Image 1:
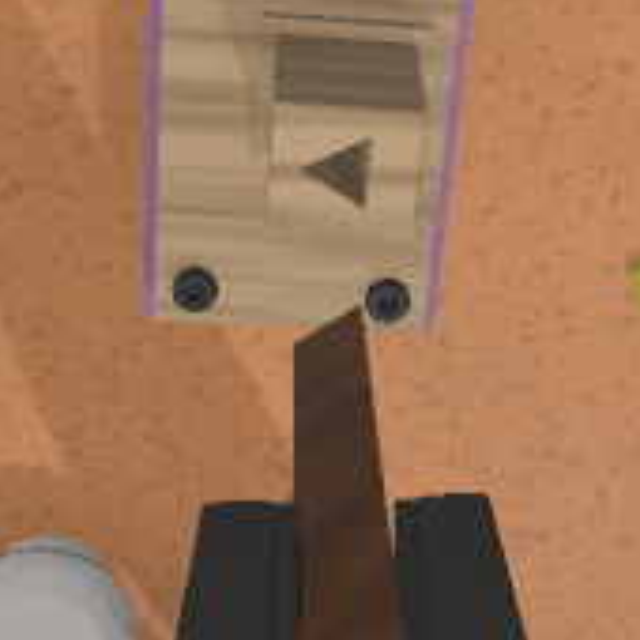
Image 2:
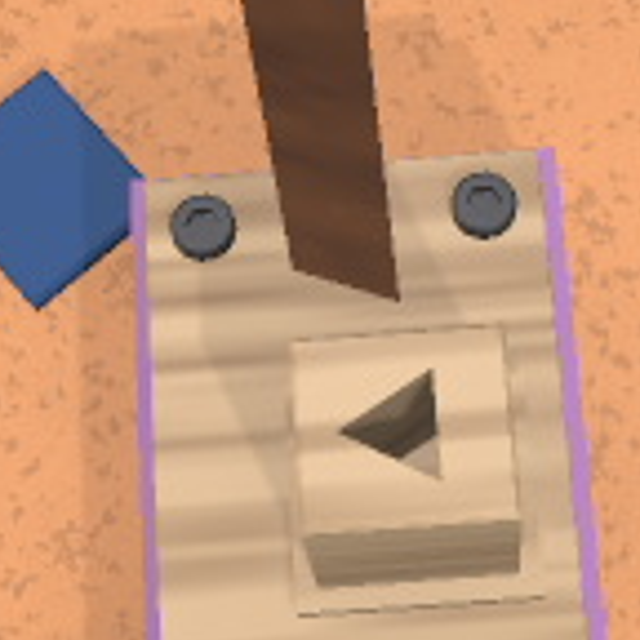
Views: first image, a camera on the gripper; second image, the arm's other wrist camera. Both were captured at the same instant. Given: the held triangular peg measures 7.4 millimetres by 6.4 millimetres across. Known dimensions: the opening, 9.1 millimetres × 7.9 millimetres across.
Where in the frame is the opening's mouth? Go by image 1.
(345, 172)
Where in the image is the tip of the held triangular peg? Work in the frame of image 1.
(339, 342)
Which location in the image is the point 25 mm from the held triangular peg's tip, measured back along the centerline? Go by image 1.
(347, 446)
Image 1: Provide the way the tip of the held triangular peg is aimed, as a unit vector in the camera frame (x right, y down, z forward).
[-0.06, -0.29, 0.95]
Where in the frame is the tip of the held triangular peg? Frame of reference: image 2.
(357, 258)
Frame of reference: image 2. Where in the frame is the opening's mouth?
(403, 426)
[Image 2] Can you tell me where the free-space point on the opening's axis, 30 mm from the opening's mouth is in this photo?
(389, 315)
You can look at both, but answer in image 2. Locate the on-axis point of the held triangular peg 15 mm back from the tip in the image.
(339, 132)
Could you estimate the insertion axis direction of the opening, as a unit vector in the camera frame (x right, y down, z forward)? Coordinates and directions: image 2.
[0.06, 0.38, 0.92]
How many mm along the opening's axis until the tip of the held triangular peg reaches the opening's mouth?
40.0 mm
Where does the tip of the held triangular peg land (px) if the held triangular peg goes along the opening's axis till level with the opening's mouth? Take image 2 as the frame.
(382, 416)
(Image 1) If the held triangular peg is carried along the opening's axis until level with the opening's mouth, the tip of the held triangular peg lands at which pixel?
(332, 164)
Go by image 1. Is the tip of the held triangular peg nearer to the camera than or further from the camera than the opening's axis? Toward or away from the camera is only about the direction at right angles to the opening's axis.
nearer
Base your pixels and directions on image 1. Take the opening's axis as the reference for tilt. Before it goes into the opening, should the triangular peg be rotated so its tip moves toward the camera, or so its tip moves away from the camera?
It should be rotated so its tip moves toward the camera.
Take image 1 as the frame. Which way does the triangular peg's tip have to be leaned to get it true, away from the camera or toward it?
Toward
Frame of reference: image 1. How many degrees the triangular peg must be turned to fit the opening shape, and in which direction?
6° clockwise
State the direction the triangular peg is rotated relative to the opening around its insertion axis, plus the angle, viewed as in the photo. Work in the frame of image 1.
counterclockwise, 6°
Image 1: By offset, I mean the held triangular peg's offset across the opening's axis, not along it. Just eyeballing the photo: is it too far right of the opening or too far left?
It's too far left.
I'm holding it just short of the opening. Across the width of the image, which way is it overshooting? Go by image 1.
To the left.
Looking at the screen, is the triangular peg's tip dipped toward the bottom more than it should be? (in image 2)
Yes
